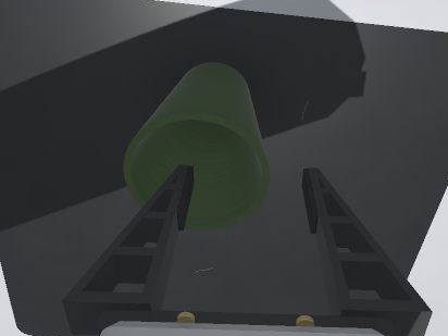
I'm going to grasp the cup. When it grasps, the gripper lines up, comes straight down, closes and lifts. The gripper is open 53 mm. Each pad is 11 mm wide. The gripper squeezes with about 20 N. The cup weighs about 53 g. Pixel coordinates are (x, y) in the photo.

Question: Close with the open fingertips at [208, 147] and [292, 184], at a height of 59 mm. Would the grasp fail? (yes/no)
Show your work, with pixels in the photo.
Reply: Way in: clear.
The fingers overlap it by 26 mm from their tips.
Width at the pads: 6 mm
Once gripped, the pads press on it about 5° from head-on.
Weight: about 53 g
Center of mass: [207, 126], 31 mm horizontally from the middle of where it's gripped
The pads can hold that.
Answer: no
